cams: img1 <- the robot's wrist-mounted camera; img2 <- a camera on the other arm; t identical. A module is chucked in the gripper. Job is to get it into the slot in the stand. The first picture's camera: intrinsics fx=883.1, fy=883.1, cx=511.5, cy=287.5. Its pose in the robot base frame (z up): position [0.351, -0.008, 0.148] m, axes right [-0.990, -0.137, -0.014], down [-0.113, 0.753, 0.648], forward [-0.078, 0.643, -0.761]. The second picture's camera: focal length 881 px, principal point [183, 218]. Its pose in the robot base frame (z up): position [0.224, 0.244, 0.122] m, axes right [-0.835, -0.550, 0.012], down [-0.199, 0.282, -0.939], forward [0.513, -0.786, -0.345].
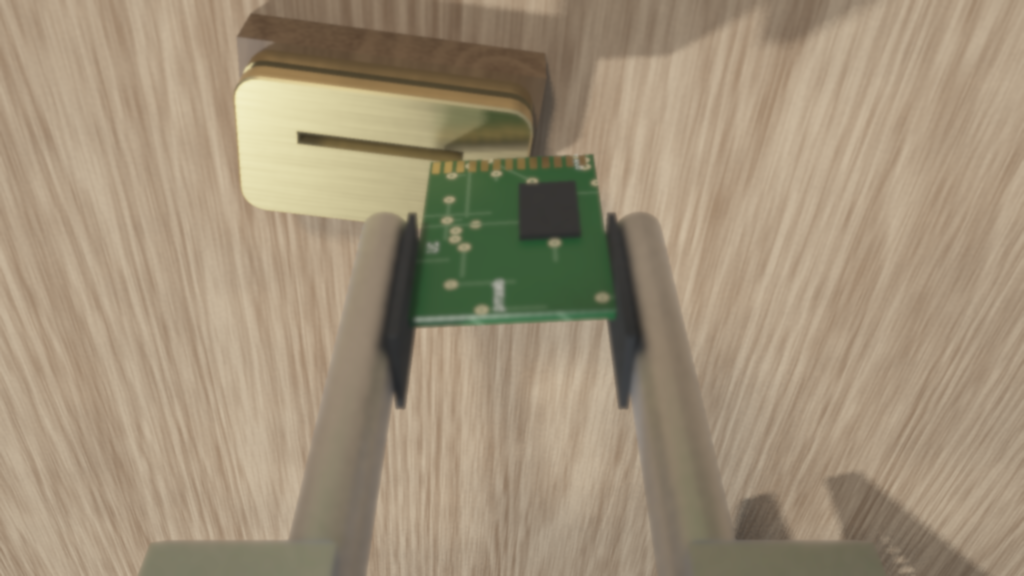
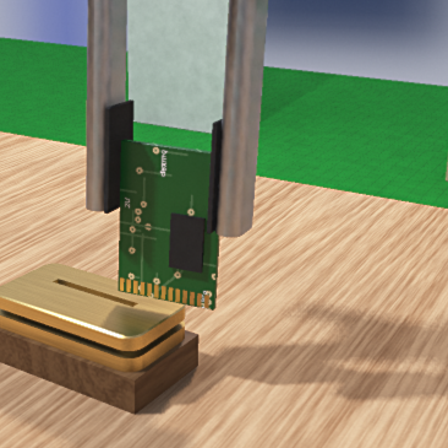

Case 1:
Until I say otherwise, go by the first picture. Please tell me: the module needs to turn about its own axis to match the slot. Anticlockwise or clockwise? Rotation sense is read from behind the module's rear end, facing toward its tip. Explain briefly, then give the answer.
Across its tip, its midline runs from [431, 165] to [593, 157]
Matched to the slot, that would run from [430, 151] to [591, 171]
So it's rolled about 11° anticlockwise
Answer: Clockwise
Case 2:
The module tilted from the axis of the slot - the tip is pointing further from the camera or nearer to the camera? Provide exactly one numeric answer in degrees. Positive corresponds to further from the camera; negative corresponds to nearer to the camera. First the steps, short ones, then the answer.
If it were straight, the module would be seen about 32° from end-on
It's seen about 30° from end-on
Its rear end leans 32 - 30 = 2° nearer to the camera, so its tip points further from the camera
Answer: 2
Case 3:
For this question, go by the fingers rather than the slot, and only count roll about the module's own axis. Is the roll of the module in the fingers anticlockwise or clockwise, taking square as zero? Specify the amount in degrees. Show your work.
Across its tip, its midline runs from [431, 165] to [593, 157]
Square in the fingers, that would run from [430, 161] to [593, 161]
So it's rolled about 3° anticlockwise
Answer: Anticlockwise, 3°
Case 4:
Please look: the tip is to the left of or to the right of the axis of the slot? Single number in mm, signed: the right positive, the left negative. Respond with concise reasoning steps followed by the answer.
Tip at [512, 161], slot at [380, 147]
Gap along the axis ≈ 2.8 mm
Pushed straight in, it lands at [512, 152]
Its miss has a component of 131.2 px to the right
Scale that way ≈ 5.94 px/mm
Offset = 131.2 / 5.94 = 22.1 mm
Answer: 22.1
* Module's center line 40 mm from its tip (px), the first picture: [512, 315]
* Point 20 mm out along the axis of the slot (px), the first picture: [363, 217]
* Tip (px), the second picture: [166, 299]
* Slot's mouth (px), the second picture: [94, 292]
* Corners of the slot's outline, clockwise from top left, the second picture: [52, 281], [58, 278], [138, 303], [132, 306]
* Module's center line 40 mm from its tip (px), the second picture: [171, 150]
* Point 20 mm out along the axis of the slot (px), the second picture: [92, 223]
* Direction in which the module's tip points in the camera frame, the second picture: [-0.04, 0.95, 0.31]
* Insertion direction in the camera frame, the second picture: [-0.01, 0.94, 0.34]
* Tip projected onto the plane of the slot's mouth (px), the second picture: [165, 309]
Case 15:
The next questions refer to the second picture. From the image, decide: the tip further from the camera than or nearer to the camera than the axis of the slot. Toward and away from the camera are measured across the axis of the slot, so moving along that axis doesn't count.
Nearer
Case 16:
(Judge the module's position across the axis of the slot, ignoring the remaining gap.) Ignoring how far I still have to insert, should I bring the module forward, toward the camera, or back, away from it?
I should bring it back.
